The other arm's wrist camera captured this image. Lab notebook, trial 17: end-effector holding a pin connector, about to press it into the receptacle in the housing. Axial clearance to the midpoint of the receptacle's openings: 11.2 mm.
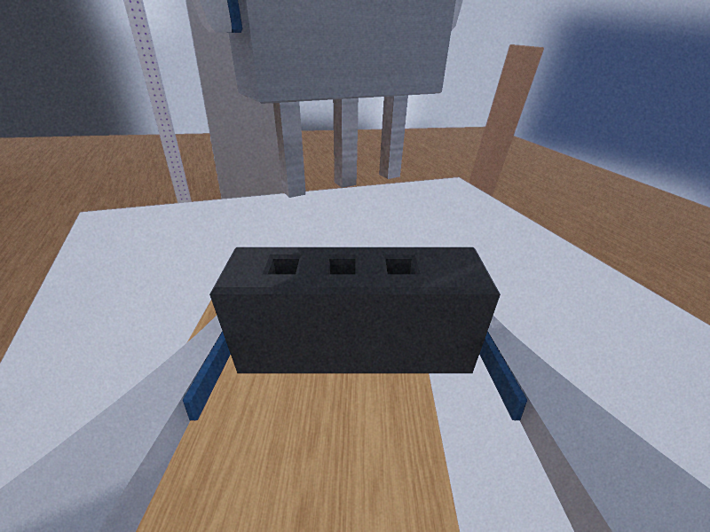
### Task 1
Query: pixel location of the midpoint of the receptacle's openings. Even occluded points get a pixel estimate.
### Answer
(341, 263)
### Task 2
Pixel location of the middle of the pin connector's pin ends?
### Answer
(345, 183)
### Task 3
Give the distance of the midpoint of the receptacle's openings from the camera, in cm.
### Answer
6.6 cm
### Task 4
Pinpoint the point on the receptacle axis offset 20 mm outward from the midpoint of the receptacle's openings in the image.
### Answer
(339, 167)
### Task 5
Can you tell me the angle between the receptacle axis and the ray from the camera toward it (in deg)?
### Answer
54
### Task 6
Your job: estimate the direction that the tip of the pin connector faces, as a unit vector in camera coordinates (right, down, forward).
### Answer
[-0.02, 0.82, 0.57]
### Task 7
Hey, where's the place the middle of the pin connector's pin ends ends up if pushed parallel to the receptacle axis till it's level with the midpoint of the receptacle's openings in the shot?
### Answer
(346, 228)
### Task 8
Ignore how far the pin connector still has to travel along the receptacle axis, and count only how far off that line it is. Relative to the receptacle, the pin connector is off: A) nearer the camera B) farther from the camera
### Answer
B
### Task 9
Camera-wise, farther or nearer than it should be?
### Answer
Farther
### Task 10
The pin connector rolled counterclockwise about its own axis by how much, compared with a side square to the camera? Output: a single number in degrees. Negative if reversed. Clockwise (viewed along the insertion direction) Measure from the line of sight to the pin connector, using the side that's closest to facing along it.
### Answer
29
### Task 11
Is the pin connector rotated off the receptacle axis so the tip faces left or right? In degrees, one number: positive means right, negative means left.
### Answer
-1
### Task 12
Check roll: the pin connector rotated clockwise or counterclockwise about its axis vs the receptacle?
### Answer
counterclockwise
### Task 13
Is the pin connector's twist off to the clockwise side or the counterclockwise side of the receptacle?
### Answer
counterclockwise
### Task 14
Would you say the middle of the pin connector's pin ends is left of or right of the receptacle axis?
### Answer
right
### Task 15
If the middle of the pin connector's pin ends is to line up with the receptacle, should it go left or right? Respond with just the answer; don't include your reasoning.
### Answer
left
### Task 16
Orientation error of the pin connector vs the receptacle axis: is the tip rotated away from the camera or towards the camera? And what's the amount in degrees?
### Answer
2 degrees towards
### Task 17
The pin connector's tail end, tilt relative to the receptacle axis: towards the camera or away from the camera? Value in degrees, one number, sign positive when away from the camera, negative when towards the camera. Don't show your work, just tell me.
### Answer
2
